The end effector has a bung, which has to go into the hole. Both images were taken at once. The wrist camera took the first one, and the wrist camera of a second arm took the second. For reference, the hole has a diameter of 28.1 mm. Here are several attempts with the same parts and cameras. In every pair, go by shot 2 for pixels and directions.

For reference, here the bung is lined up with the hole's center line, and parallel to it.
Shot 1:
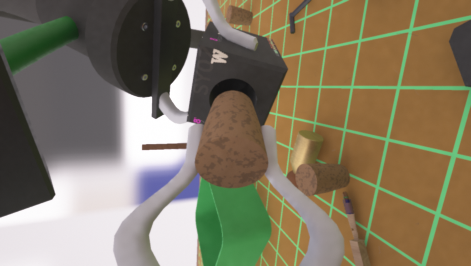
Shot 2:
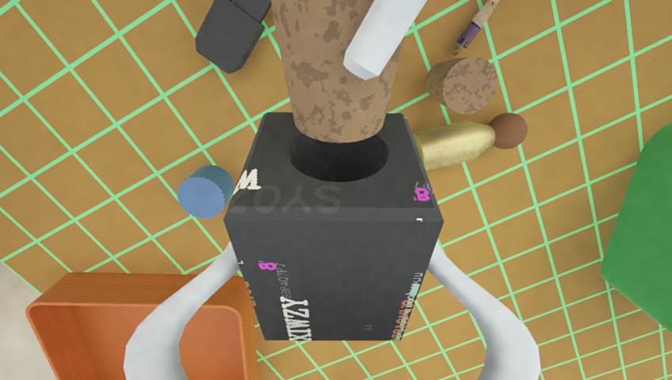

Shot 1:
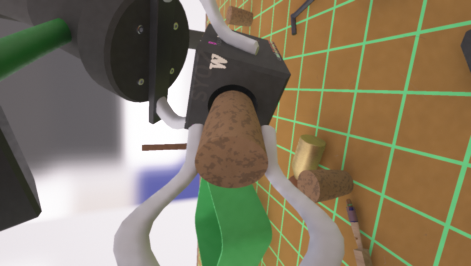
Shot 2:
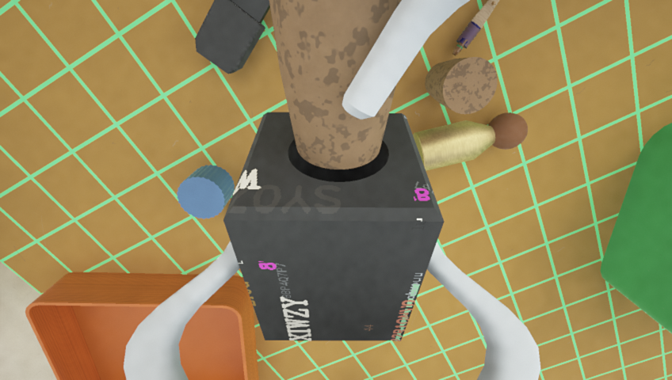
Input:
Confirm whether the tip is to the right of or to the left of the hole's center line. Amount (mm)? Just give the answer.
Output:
0 mm
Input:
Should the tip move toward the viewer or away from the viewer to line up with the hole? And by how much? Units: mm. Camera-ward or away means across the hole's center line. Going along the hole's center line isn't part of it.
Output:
0 mm
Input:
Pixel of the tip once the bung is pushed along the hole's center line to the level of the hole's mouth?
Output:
[338, 149]
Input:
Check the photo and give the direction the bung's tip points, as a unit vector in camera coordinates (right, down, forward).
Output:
[-0.01, 0.75, 0.66]

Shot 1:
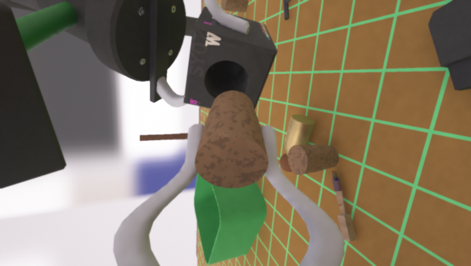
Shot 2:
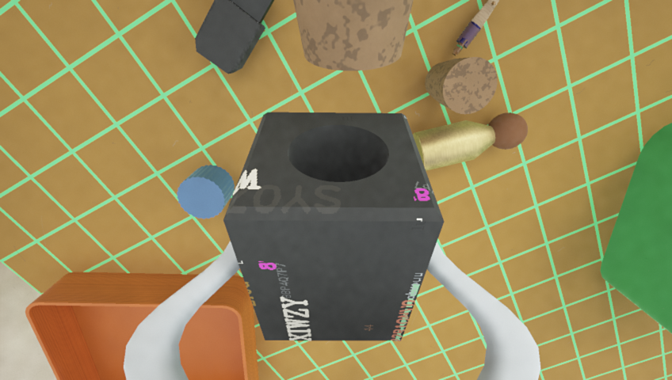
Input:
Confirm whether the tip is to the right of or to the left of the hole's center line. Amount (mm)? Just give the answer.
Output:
3 mm right
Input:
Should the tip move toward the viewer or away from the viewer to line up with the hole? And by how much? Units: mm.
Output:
5 mm toward
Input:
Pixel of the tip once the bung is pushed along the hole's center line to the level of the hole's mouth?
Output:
[348, 141]
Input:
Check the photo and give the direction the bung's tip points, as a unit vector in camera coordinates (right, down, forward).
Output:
[0.03, 0.73, 0.68]

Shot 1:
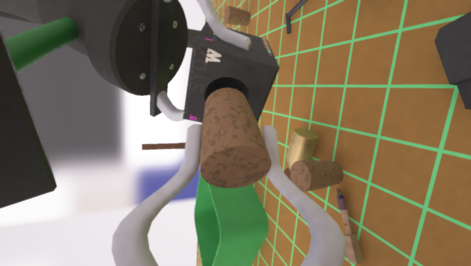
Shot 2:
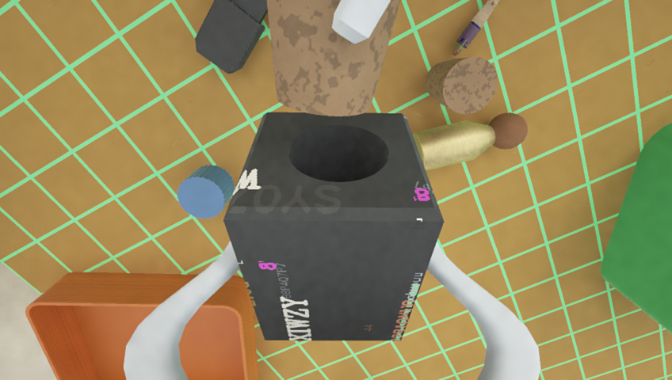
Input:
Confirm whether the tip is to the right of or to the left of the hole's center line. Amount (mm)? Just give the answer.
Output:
4 mm left
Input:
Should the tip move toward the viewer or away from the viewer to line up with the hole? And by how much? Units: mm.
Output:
1 mm away
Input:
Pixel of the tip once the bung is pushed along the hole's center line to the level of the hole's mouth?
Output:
[325, 151]
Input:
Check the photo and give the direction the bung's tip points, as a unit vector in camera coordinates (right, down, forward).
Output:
[-0.11, 0.84, 0.53]

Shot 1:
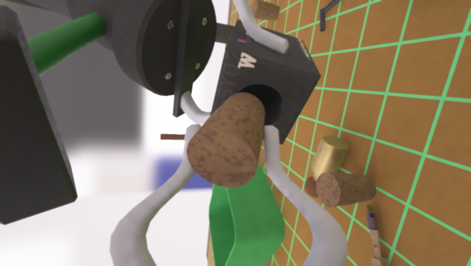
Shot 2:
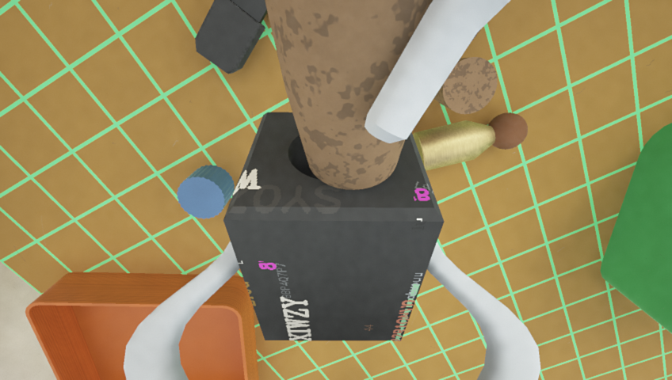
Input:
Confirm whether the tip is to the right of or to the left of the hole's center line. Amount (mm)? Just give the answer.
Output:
4 mm right
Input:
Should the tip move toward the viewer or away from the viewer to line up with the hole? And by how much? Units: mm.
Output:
7 mm away
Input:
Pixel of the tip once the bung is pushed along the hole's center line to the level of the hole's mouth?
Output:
[351, 164]
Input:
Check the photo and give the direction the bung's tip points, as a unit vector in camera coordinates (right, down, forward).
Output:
[0.03, 0.62, 0.78]

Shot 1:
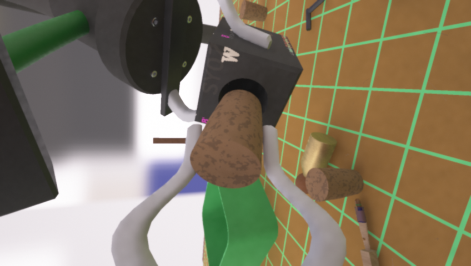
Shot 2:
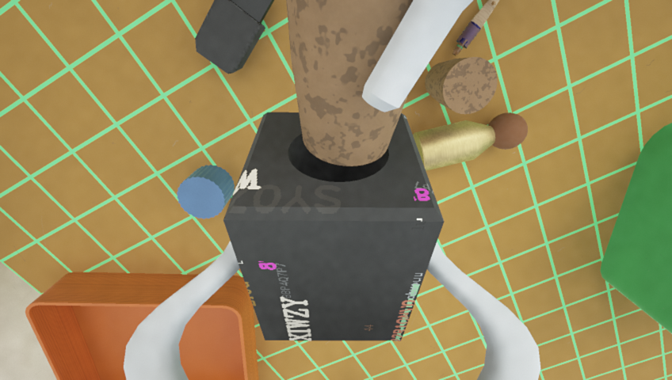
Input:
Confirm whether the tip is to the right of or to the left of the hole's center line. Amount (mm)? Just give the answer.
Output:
2 mm right
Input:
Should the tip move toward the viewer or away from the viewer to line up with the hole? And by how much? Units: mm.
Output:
1 mm away
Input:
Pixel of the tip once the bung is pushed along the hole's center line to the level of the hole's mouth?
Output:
[345, 151]
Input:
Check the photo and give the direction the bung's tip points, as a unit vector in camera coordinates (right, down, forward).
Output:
[-0.07, 0.68, 0.73]
